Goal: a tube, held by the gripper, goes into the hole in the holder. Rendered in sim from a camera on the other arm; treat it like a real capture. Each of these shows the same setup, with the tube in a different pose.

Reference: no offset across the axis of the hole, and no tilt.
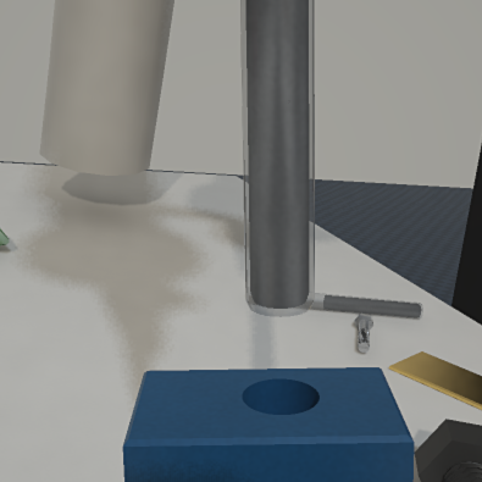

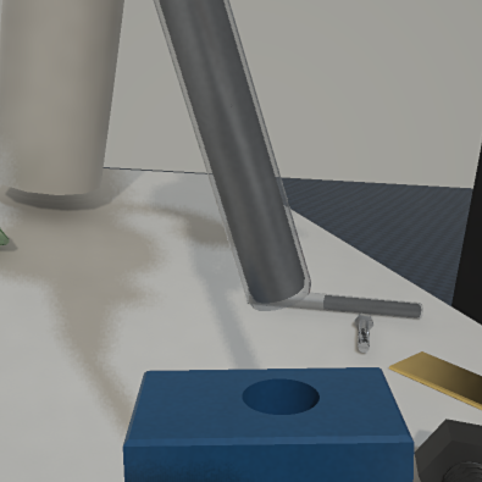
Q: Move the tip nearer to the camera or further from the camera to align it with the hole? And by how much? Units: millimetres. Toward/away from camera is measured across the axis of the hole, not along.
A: 2.3 mm nearer
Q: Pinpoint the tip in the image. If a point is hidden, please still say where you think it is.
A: [280, 297]
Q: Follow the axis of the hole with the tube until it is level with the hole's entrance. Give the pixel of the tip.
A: [281, 387]
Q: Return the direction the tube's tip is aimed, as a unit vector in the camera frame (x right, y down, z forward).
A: [0.29, 0.94, 0.19]
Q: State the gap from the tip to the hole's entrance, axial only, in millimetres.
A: 12.1
